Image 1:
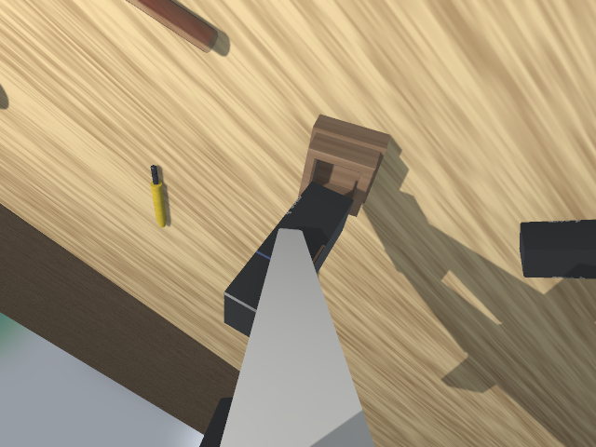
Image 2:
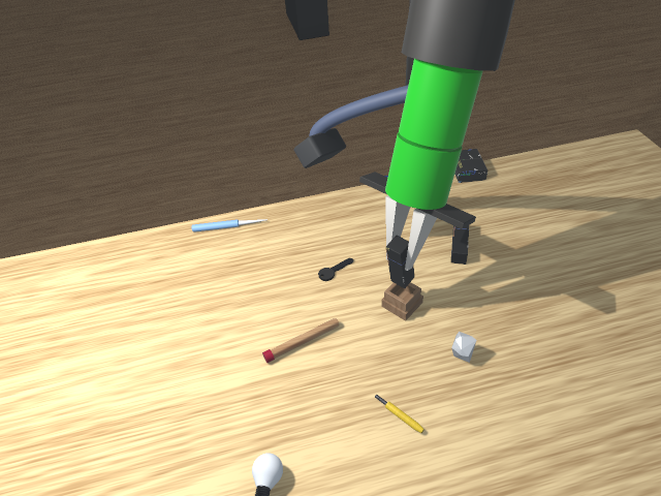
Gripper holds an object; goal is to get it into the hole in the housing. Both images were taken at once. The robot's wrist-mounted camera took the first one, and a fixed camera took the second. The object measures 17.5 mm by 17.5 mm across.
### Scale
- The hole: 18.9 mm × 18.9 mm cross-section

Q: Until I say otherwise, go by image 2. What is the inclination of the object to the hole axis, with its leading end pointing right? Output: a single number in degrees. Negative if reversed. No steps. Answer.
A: 6
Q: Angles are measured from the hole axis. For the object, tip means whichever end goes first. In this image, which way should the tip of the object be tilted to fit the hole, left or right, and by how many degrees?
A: Left, 6 degrees
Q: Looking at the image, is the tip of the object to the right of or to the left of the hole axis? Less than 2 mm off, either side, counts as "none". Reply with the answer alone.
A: none
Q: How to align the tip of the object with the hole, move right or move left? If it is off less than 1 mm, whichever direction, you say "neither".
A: neither
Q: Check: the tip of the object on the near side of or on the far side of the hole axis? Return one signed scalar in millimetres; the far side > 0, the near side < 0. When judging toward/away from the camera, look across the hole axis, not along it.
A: 1.5
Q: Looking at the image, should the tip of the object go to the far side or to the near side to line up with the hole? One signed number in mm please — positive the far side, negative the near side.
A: -1.5
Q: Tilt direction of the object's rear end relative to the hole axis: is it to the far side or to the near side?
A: near side
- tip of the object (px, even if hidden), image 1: [328, 205]
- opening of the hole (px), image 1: [333, 185]
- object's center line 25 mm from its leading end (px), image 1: [299, 247]
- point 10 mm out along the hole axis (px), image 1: [327, 199]
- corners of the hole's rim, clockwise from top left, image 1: [316, 160], [361, 174], [349, 207], [308, 194]
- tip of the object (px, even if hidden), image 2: [402, 279]
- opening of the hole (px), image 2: [402, 289]
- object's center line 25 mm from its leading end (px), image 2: [401, 265]
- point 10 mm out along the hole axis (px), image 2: [403, 283]
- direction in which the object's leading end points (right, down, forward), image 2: [0.18, 0.63, 0.76]
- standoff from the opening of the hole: 14.6 mm
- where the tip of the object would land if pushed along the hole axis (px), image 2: [402, 288]
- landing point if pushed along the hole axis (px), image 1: [336, 183]
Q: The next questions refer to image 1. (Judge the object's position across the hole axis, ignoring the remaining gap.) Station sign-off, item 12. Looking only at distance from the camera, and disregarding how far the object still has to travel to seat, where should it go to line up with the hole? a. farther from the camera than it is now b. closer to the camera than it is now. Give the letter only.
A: a
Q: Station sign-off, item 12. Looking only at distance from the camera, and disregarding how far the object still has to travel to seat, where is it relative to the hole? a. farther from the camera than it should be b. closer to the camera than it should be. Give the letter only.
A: b
